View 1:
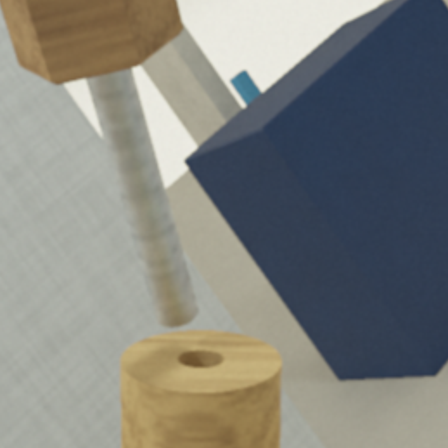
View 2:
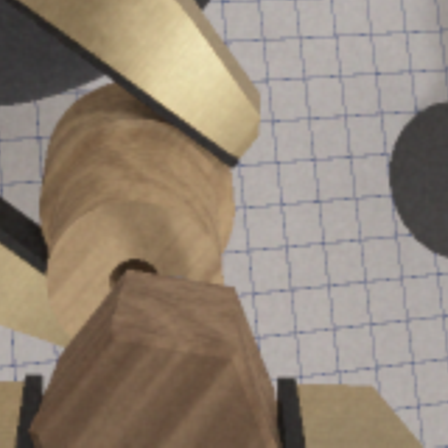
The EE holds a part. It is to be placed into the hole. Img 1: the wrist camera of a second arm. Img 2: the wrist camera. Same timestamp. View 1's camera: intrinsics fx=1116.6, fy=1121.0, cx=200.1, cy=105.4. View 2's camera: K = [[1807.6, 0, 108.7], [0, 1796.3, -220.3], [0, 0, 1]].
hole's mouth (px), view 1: (200, 358)
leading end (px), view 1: (178, 316)
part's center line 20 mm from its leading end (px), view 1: (123, 125)
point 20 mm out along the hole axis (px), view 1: (201, 145)
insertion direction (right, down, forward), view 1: [0.00, 0.99, 0.16]
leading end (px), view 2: (175, 300)
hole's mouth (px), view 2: (134, 282)
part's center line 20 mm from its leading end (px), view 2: (169, 350)
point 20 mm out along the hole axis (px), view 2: (131, 414)
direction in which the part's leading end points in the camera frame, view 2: [0.06, 0.11, 0.99]
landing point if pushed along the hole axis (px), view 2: (175, 282)
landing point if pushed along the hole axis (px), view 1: (178, 348)
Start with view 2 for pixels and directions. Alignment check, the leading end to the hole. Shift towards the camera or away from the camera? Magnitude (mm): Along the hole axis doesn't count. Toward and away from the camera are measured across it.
0.1 mm away
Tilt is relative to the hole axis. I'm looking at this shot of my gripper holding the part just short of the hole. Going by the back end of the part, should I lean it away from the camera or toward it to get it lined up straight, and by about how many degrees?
Away from the camera, 18°
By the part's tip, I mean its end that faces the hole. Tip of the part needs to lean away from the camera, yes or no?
No
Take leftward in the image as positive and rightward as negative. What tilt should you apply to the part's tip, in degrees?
2°
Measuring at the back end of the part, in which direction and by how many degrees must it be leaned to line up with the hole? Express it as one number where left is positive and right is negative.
-2°
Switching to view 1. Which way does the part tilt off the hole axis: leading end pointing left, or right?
right
